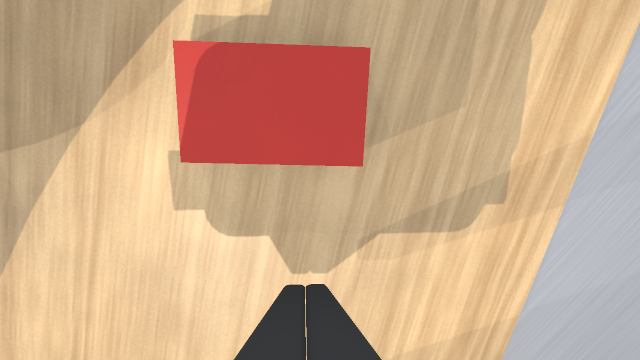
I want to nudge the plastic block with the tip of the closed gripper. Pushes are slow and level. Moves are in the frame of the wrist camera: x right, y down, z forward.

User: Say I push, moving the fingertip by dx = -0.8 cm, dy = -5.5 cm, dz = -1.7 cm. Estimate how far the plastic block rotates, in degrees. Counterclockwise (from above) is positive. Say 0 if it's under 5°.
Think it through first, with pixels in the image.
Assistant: The push goes from [305, 293] to [278, 126].
In the image, it goes mostly up.
The center of mass is at [274, 103].
The push's line passes through the center of mass.
Pushing up, through the center of mass, slides it with almost no turn.
Answer: 0

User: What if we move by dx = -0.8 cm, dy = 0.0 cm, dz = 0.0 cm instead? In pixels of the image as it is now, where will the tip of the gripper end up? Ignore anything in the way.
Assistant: [281, 293]
